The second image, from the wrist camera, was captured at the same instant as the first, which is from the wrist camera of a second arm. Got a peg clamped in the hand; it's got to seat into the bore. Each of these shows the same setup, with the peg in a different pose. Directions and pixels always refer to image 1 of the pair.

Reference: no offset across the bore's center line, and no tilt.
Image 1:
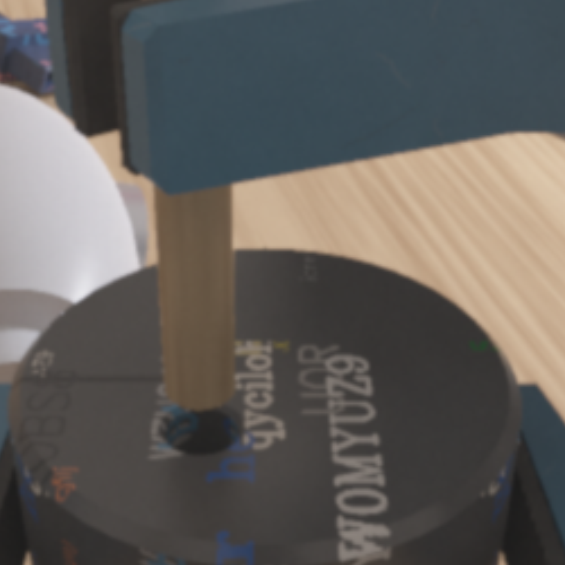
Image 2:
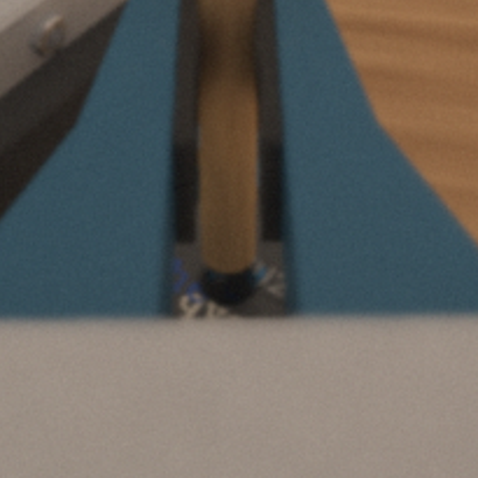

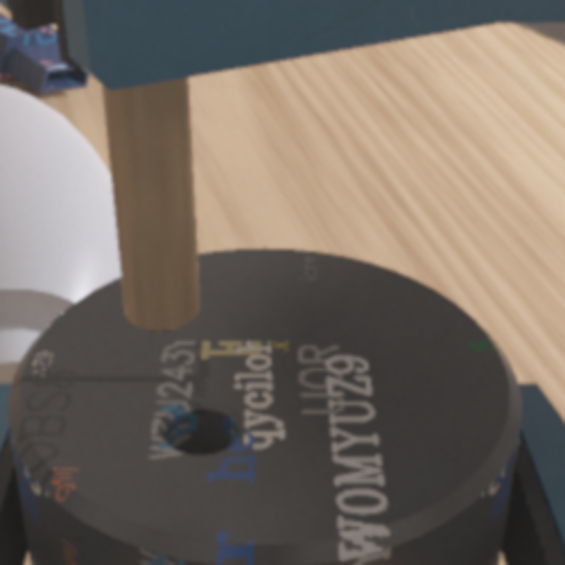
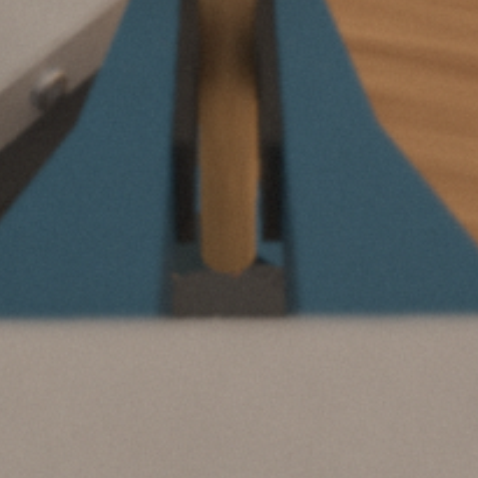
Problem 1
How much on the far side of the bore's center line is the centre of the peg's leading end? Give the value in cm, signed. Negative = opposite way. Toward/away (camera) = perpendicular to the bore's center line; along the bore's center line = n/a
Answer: -0.1
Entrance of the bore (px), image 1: [201, 427]
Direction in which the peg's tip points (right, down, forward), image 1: [0.01, 0.82, 0.57]

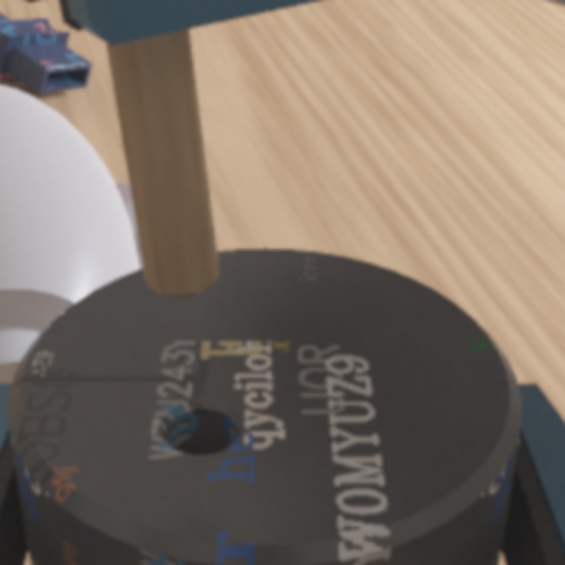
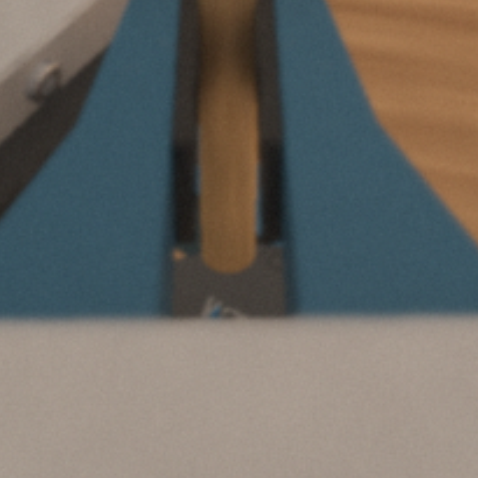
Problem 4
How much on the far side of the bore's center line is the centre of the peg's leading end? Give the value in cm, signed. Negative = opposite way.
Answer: 0.1
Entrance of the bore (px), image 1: [201, 427]
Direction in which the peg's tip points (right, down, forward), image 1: [0.08, 0.83, 0.55]
